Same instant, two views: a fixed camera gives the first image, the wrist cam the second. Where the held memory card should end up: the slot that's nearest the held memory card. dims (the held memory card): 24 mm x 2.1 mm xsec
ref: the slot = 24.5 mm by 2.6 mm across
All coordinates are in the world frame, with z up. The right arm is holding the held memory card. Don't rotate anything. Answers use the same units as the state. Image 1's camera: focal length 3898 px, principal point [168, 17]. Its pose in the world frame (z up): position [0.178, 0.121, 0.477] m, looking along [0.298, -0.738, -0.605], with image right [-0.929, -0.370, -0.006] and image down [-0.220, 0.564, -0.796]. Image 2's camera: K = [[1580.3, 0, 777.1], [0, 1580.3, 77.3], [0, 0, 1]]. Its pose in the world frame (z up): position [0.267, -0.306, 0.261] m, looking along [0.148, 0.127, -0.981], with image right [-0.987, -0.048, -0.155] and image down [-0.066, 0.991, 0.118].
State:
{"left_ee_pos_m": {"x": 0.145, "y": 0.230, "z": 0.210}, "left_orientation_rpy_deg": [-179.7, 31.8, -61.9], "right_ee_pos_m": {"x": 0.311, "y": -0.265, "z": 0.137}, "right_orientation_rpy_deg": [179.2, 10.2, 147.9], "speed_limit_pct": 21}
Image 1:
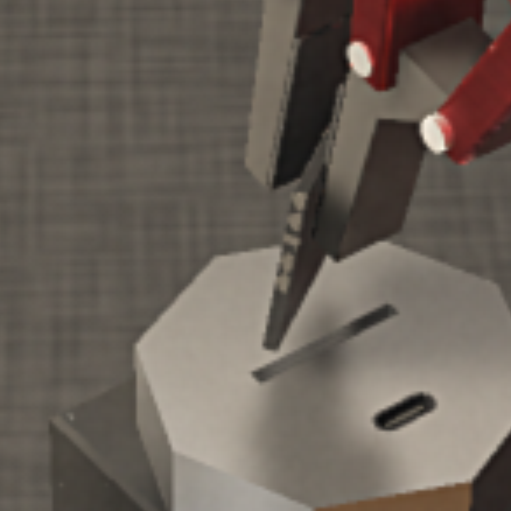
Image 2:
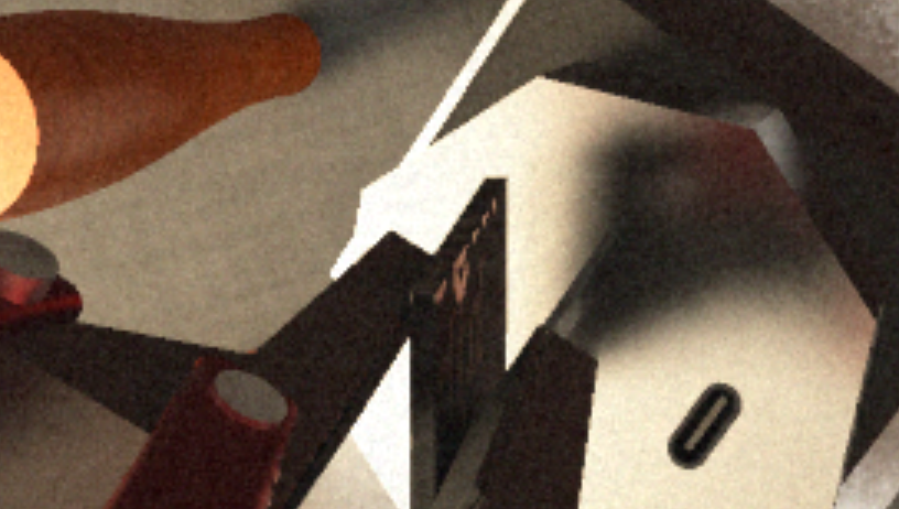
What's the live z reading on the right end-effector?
0.137 m

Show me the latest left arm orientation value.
[-179.7, 31.8, -61.9]

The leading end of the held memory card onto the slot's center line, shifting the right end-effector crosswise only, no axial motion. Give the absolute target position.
{"x": 0.306, "y": -0.262, "z": 0.137}
